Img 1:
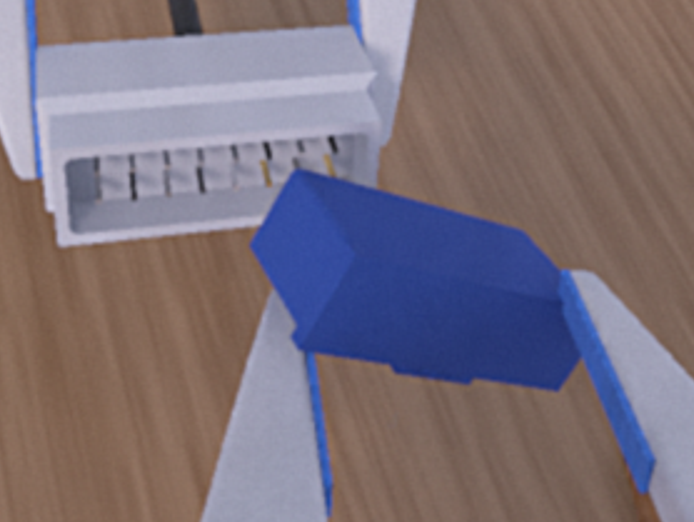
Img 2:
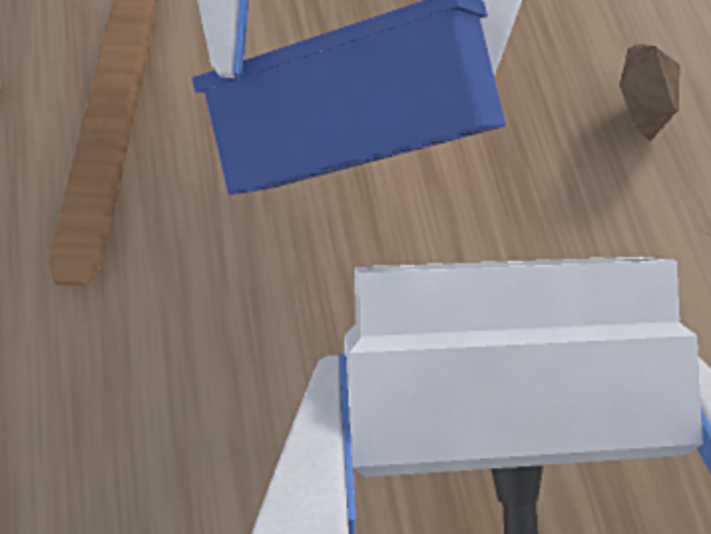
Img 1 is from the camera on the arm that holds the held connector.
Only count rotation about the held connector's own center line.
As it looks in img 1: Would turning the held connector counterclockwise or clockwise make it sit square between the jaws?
counterclockwise
